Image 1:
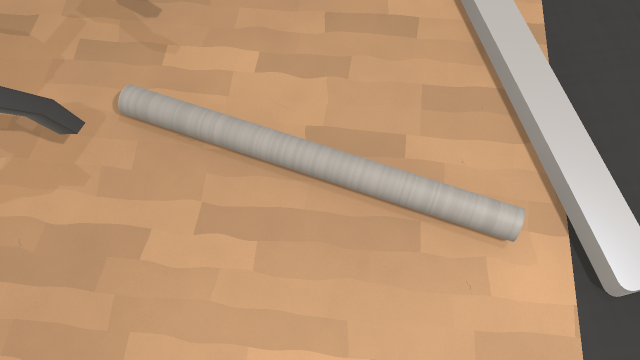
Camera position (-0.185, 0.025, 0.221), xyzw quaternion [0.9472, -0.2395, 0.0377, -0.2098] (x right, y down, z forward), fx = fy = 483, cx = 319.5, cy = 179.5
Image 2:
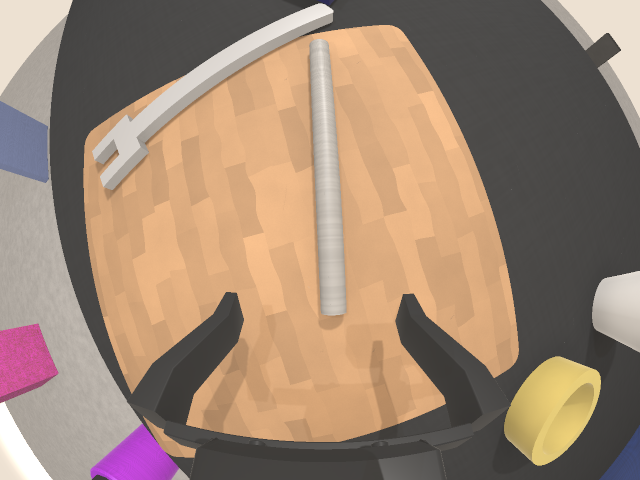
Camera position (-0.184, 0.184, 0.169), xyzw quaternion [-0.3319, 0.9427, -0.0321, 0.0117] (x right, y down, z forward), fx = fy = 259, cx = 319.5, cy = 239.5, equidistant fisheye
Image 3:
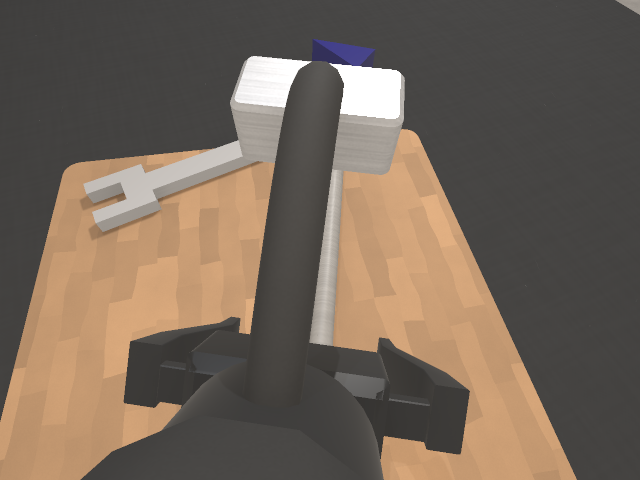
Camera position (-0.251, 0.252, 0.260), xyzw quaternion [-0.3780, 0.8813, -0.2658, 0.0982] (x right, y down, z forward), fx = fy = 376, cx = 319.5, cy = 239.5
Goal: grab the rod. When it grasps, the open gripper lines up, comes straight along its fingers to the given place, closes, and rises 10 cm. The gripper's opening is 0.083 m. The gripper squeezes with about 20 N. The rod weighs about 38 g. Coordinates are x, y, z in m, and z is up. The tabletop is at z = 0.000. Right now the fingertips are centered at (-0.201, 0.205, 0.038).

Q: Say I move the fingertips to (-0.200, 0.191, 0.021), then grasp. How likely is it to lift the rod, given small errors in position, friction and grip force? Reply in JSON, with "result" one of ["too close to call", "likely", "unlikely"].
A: {"result": "unlikely"}

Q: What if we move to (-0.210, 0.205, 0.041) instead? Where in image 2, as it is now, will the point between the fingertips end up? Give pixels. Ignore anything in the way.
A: (334, 321)

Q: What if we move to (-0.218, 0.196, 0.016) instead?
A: (351, 308)
